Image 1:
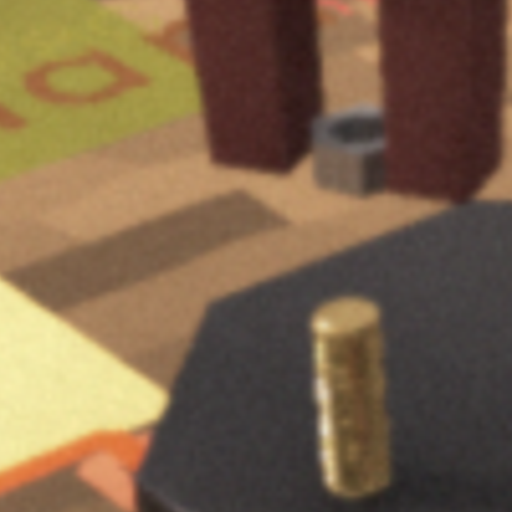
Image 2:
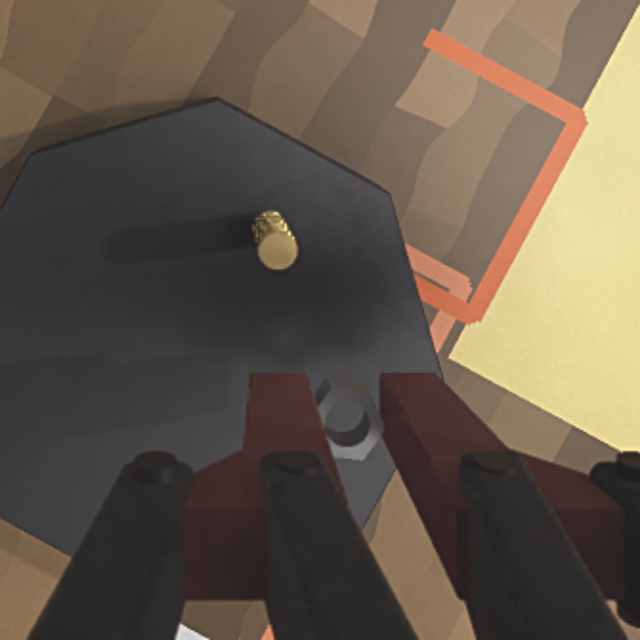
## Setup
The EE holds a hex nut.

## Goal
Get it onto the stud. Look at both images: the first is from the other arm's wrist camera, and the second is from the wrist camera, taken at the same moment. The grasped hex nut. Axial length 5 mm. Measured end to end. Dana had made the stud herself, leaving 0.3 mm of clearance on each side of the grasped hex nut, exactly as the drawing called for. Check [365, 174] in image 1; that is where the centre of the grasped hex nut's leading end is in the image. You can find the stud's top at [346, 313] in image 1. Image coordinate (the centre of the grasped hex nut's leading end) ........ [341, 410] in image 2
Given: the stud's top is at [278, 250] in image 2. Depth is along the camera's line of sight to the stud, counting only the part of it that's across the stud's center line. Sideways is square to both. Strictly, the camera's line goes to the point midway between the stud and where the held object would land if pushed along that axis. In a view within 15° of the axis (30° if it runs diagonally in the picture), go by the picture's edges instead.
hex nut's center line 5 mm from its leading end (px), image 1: [362, 129]
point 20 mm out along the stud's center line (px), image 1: [333, 119]
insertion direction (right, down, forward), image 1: [-0.02, 0.90, 0.43]
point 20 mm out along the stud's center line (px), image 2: [290, 284]
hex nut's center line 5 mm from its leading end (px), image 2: [347, 424]
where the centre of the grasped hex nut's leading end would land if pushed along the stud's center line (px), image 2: [340, 405]
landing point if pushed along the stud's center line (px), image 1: [366, 188]
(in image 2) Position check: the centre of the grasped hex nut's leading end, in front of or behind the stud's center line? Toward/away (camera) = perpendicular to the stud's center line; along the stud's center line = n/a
behind
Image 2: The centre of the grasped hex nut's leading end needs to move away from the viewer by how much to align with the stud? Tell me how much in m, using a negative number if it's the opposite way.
-0.0250
